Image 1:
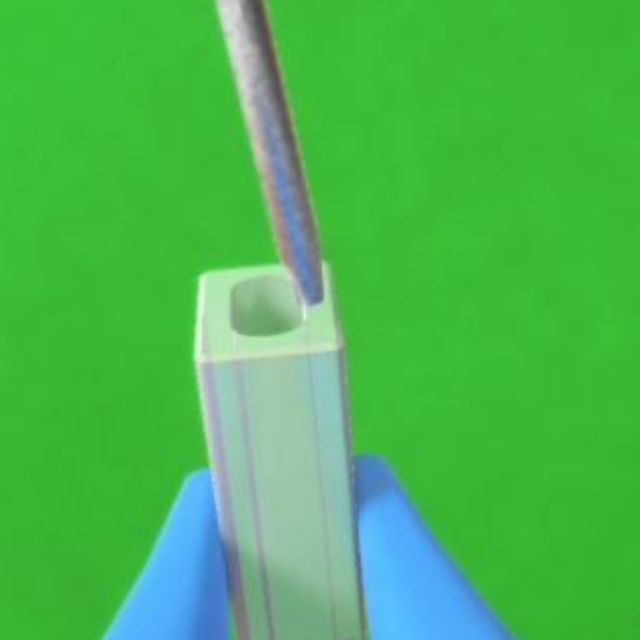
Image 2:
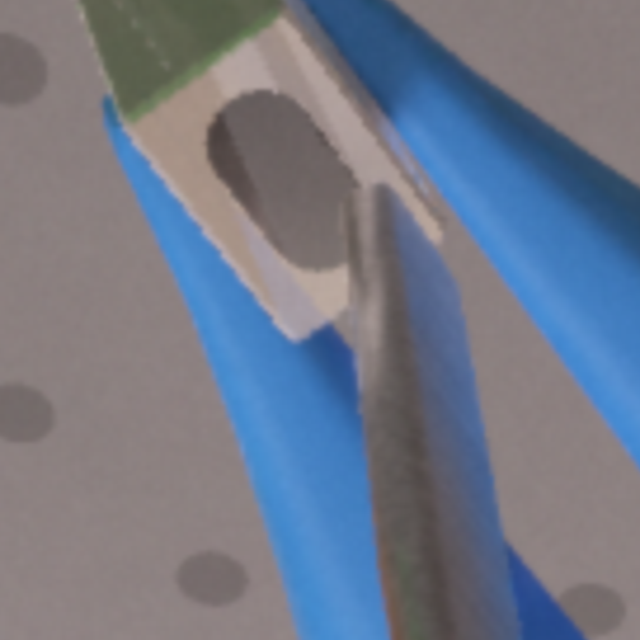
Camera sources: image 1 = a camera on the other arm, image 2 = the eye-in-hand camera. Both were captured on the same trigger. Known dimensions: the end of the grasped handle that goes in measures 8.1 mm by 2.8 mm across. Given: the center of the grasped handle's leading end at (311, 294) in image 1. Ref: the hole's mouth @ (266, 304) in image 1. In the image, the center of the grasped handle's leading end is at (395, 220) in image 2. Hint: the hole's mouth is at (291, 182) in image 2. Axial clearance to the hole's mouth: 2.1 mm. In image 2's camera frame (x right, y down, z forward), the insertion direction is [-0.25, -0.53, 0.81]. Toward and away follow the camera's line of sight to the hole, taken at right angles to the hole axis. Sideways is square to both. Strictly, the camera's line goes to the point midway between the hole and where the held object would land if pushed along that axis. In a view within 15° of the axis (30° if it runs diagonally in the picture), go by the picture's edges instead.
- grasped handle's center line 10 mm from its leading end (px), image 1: (276, 149)
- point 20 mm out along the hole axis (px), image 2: (377, 362)
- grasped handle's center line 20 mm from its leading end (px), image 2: (423, 411)
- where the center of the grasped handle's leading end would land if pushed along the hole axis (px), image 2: (386, 203)
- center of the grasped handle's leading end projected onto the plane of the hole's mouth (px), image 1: (313, 322)
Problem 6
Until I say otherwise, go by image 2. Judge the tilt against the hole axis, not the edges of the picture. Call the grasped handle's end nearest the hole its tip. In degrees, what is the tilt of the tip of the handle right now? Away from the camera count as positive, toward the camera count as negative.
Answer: +3.6°
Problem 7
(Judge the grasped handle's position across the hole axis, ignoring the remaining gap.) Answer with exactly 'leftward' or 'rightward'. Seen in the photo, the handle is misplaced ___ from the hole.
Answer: rightward
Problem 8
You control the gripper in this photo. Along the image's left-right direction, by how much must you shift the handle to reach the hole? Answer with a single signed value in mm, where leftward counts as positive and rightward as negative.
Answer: +3.7 mm
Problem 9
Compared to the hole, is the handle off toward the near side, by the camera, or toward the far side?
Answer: Toward the far side, 3.3 mm.
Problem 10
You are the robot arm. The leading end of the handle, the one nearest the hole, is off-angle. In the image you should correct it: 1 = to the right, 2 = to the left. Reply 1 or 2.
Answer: 2
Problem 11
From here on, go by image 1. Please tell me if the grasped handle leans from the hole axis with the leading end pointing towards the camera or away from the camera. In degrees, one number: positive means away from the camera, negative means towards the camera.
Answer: -4.9
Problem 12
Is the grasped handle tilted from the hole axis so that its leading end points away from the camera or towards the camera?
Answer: towards
